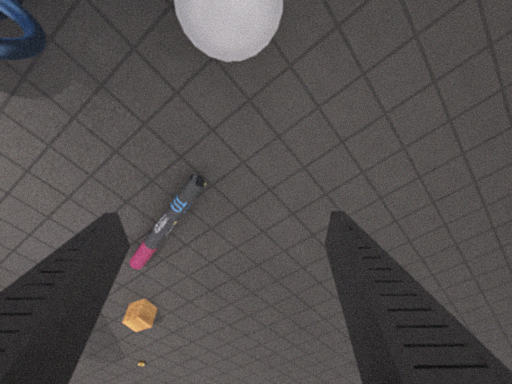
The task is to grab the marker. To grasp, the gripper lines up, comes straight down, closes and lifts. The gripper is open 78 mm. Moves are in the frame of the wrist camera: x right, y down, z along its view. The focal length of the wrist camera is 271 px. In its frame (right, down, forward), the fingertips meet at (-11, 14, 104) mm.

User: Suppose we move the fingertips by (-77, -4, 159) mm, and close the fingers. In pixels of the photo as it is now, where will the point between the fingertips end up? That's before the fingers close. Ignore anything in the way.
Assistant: (165, 202)

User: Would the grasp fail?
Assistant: No
